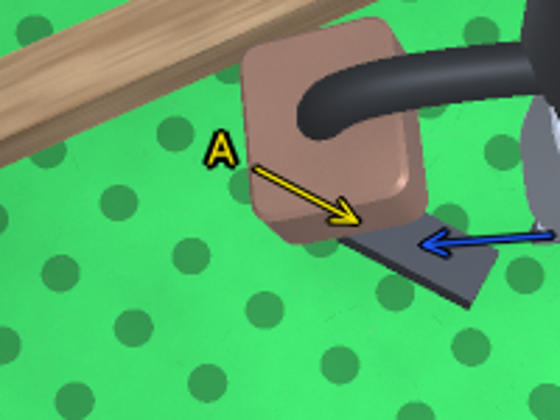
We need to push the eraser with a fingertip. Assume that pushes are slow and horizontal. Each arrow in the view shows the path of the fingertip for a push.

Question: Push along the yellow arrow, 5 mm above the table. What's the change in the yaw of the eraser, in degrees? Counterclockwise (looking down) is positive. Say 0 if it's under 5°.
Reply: 0
